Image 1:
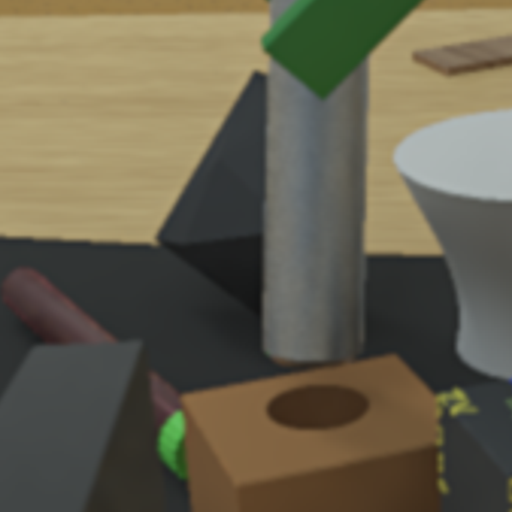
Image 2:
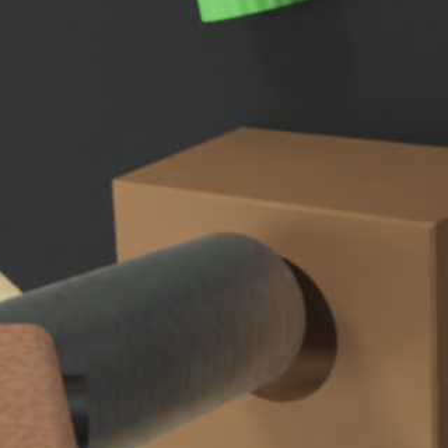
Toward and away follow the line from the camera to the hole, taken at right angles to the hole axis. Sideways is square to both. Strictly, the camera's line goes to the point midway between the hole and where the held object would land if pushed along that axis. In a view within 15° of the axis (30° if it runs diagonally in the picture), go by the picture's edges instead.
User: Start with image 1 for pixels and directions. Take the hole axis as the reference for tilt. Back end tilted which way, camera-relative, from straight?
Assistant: Away from the camera.

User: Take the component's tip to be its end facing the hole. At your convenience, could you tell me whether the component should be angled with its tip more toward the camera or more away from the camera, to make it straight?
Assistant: Away

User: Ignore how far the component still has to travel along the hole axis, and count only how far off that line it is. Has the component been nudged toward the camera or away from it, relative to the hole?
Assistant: Away from it

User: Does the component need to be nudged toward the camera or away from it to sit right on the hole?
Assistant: Toward it

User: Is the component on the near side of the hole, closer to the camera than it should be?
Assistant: No

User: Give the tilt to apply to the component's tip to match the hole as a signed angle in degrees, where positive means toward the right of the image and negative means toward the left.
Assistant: +5°

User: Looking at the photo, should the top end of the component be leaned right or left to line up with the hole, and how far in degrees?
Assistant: Left, 5°
